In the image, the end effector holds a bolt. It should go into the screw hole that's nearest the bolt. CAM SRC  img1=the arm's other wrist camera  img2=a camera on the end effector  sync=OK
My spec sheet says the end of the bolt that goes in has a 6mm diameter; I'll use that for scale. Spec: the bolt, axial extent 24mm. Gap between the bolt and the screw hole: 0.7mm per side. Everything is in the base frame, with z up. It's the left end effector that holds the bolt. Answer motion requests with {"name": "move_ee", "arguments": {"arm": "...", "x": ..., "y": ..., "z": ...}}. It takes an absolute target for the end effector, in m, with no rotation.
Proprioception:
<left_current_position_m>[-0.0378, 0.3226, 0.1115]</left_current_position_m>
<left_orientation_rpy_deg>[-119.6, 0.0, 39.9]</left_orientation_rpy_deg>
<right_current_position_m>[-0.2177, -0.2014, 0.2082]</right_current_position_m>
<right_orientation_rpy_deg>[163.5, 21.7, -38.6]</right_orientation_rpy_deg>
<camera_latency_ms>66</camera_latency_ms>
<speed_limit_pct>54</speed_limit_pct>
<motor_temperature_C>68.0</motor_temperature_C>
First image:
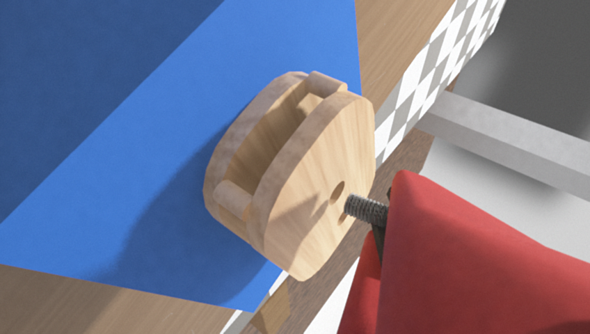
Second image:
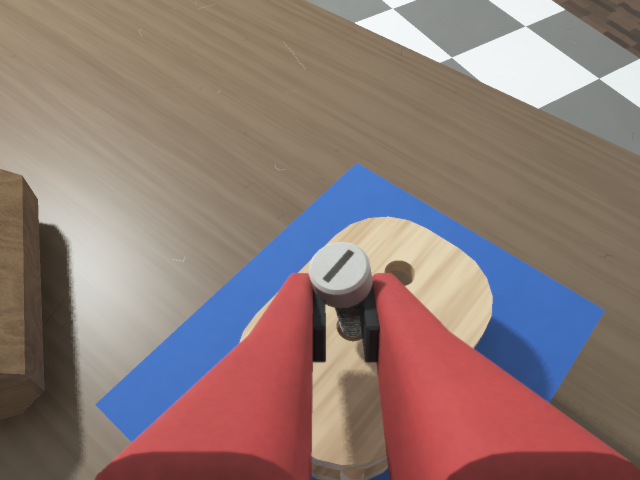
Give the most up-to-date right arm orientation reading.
[163.5, 21.7, -38.6]
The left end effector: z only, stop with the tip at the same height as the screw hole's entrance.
{"name": "move_ee", "arguments": {"arm": "left", "x": -0.0378, "y": 0.3226, "z": 0.1071}}
